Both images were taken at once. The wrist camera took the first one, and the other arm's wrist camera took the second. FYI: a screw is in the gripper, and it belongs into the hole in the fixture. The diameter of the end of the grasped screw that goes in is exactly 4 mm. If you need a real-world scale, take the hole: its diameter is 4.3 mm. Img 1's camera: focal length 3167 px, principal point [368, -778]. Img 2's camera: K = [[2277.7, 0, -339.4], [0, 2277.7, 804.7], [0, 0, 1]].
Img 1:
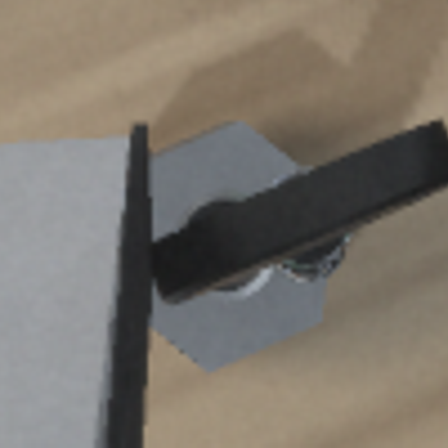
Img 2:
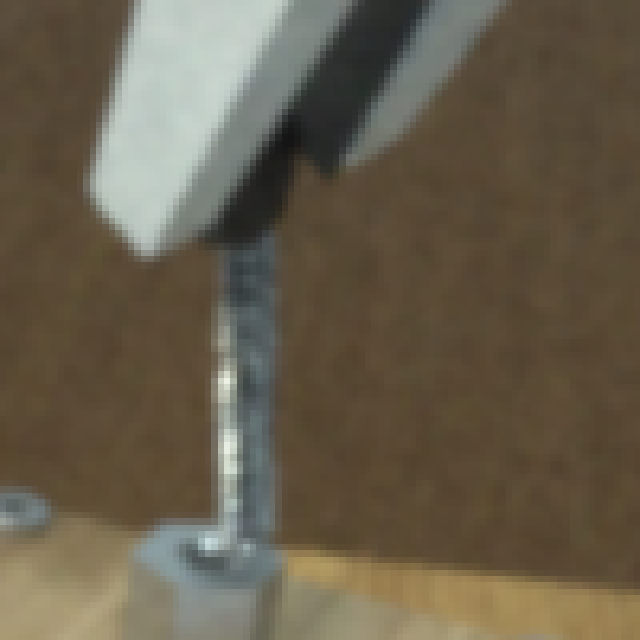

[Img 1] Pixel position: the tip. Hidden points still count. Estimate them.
[306, 240]
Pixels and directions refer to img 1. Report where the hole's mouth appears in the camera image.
[225, 245]
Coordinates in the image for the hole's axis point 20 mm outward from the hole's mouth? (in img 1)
[266, 259]
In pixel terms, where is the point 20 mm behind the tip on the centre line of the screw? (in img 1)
[305, 222]
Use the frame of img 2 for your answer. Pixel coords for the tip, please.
[244, 536]
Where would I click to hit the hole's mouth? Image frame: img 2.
[209, 555]
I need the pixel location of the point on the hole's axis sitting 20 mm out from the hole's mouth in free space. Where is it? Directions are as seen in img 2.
[245, 307]
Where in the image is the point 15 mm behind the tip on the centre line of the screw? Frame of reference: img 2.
[246, 357]
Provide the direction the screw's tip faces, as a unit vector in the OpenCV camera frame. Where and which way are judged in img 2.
[0.14, 0.81, 0.57]
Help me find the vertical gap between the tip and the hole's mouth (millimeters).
0.4
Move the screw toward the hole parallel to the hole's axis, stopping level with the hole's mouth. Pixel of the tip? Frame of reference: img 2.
[243, 540]
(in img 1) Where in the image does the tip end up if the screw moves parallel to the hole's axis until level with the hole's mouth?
[305, 240]
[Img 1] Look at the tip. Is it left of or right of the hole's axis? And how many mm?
3.8 mm right
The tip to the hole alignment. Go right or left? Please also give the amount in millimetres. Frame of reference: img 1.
3.8 mm left
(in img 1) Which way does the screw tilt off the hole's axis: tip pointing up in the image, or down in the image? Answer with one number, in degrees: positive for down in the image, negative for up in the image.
4
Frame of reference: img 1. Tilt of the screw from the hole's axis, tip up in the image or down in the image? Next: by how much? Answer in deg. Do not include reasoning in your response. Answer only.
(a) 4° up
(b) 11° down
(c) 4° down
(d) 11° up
c
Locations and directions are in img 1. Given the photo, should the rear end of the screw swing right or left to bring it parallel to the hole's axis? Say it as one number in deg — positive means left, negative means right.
-6
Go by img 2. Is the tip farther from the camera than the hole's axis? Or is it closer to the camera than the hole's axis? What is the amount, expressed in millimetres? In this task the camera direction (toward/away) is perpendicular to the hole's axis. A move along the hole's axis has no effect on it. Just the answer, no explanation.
3.0 mm farther
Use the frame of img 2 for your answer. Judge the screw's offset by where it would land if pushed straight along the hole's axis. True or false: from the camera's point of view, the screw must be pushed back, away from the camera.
False
